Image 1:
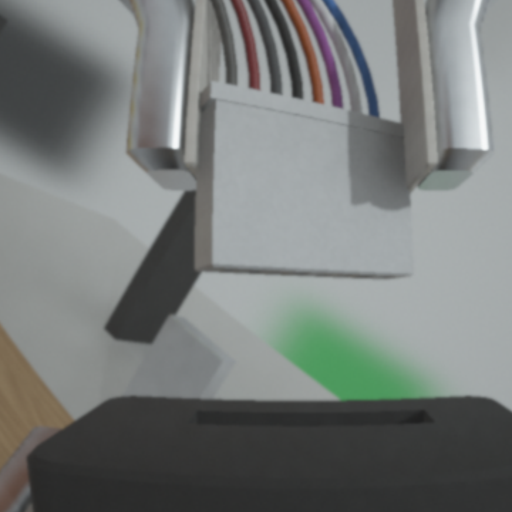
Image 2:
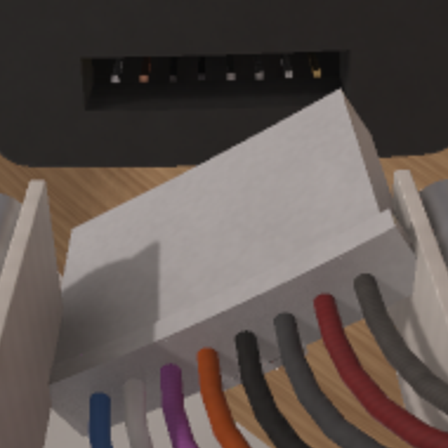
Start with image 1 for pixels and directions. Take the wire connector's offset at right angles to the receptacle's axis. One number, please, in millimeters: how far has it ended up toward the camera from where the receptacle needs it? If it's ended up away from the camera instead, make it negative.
-3.0 mm
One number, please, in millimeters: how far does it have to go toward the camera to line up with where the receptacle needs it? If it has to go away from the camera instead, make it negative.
+3.0 mm
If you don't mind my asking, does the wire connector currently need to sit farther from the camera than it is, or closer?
closer
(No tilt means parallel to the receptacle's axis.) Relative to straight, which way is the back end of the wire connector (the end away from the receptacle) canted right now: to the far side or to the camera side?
Far side
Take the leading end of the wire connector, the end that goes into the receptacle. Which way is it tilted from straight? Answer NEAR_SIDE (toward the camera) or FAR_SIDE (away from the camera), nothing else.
NEAR_SIDE
